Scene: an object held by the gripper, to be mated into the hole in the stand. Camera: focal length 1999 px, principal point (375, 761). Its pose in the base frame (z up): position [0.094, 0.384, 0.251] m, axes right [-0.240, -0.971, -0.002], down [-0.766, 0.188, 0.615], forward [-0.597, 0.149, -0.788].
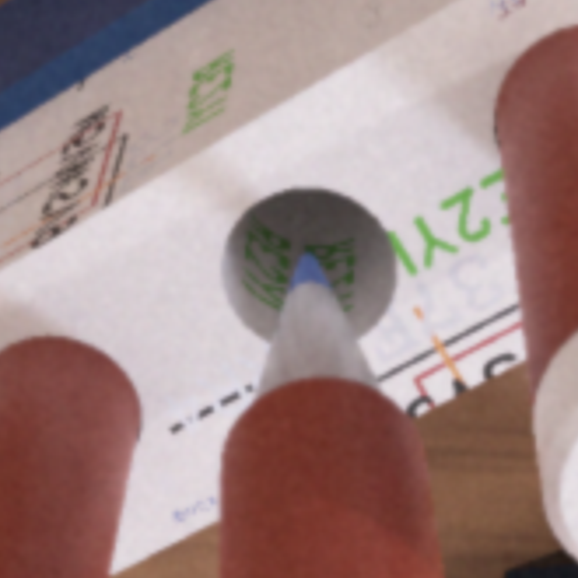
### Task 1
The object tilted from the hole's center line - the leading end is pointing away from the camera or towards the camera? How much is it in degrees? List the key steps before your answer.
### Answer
Leading end at (307, 262)
30 mm back along its center line: (320, 436)
If it were straight, that would be at (296, 430)
The difference has a component of 4.0 px away from the camera
At about 11.92 px/mm, that's 4.0 / 11.92 = 0.3 mm
Its tail end leans asin(0.3 / 30) = 1° that way, so its leading end points towards the camera
Final answer: 1° towards

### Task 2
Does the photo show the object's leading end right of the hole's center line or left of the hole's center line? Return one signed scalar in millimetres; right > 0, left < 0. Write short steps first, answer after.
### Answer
Leading end at (307, 262), hole at (309, 272)
Gap along the axis ≈ 2.0 mm
Pushed straight in, it lands at (308, 252)
Its miss has a component of 2.3 px left
Scale that way ≈ 11.47 px/mm
Offset = 2.3 / 11.47 = 0.2 mm
Final answer: -0.2

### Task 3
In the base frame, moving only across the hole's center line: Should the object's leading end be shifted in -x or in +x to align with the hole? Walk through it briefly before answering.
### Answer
Move right ≈ 0.2 mm, along [-0.32, -0.95, 0.00]
Move away from the camera ≈ 1.8 mm, along [-0.95, 0.32, 0.00]
x: 0.2 × -0.32 + 1.8 × -0.95 = -1.8 mm
Final answer: -x

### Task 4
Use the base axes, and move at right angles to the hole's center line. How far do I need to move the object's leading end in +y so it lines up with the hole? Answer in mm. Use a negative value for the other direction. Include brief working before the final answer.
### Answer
Move right ≈ 0.2 mm, along [-0.32, -0.95, 0.00]
Move away from the camera ≈ 1.8 mm, along [-0.95, 0.32, 0.00]
y: 0.2 × -0.95 + 1.8 × 0.32 = 0.4 mm
Final answer: 0.4

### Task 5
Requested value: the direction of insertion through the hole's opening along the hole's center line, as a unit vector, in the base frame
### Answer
[0.00, 0.00, -1.00]

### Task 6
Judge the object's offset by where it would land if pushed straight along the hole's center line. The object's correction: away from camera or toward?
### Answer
Away from the camera.

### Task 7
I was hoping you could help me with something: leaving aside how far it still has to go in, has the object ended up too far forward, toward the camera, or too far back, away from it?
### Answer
forward

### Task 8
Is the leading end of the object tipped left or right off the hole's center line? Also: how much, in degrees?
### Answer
4° left

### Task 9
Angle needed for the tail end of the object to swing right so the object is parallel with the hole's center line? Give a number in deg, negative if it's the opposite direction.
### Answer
-4
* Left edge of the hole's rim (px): (221, 265)
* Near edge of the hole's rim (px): (315, 187)
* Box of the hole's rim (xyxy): [221, 187, 397, 352]
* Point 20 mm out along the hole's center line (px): (302, 378)
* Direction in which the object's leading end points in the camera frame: [-0.06, -0.63, 0.78]
